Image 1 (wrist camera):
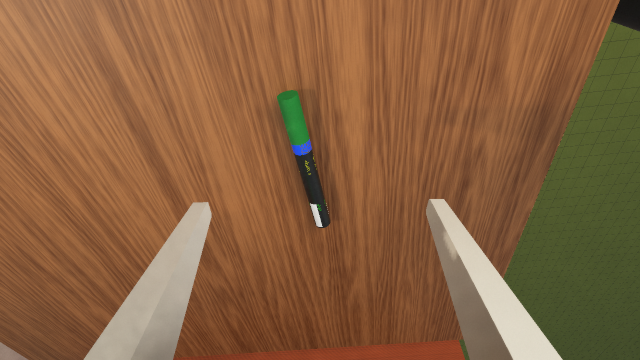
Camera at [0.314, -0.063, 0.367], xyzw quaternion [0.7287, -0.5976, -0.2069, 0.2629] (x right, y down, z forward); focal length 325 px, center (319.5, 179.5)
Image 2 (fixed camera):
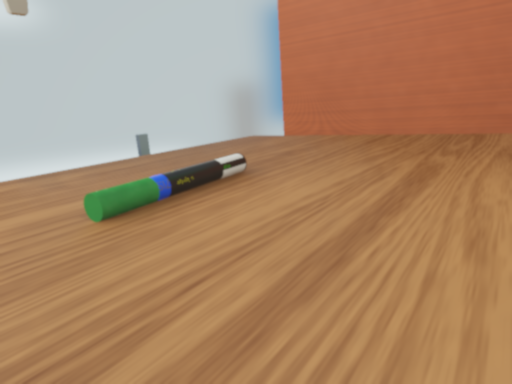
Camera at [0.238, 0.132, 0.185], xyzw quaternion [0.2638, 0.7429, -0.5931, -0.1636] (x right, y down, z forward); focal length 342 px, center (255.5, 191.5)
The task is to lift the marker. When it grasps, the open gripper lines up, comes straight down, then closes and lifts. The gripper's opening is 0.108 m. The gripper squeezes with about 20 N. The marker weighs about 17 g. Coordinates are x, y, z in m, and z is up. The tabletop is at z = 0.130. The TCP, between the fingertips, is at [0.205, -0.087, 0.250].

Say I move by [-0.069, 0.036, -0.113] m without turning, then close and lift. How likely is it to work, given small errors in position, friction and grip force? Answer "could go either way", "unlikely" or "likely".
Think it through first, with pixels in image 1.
Open fingertips: [200, 168] and [323, 167]
Their height above the table: 0.007 m
Way in: clear.
The fingers overlap it by 0.009 m from their tips.
Width at the pads: 0.015 m
Once gripped, the pads press on it head-on.
Weight: about 17 g
Center of mass: [307, 167], 0.000 m horizontally from the middle of where it's gripped
The pads can hold that.
Answer: likely
